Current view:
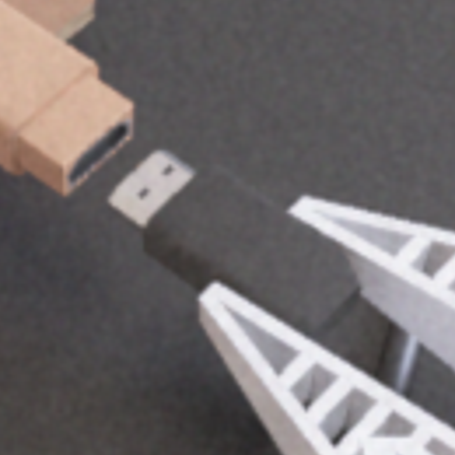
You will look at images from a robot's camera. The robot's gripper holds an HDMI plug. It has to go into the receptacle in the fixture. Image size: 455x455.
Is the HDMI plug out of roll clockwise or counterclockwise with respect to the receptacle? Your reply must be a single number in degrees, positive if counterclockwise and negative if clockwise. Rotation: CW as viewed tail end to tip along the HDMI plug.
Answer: 0
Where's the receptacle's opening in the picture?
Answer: [99, 150]
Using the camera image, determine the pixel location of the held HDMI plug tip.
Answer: [136, 176]
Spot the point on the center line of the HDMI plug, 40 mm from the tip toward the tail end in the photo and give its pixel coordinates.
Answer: [328, 311]
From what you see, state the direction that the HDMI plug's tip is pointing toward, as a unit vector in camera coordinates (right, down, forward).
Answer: [-0.75, -0.57, 0.33]
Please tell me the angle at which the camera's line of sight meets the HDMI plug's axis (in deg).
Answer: 66°
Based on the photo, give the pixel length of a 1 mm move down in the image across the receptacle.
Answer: 6.0
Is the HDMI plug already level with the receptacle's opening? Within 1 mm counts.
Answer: No
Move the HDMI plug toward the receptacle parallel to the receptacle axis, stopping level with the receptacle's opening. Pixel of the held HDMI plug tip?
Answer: [99, 150]
